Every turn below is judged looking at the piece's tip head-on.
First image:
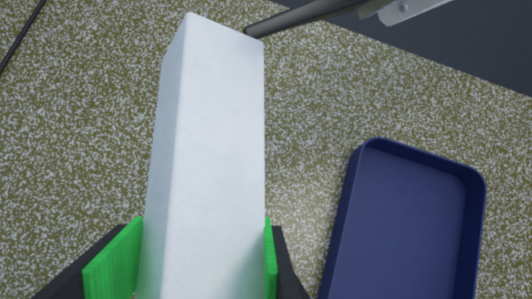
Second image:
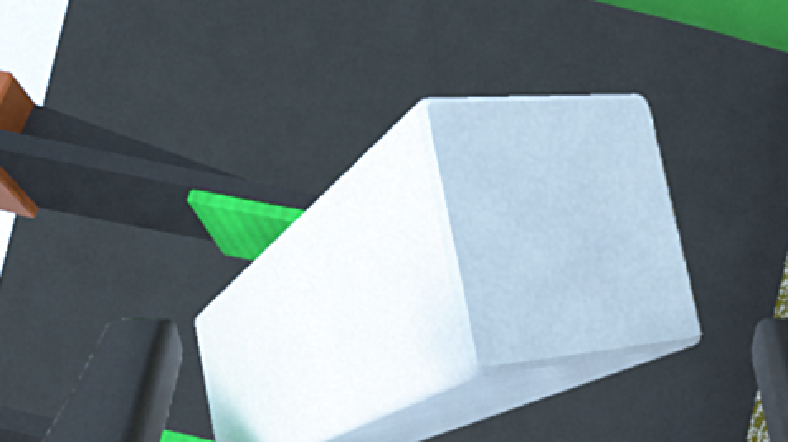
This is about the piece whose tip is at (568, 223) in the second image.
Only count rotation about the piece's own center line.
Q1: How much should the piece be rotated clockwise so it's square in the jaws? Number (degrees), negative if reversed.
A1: 29
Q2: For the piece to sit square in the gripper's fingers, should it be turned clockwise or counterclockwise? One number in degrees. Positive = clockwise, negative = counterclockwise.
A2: 29
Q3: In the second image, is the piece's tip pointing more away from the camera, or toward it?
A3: toward
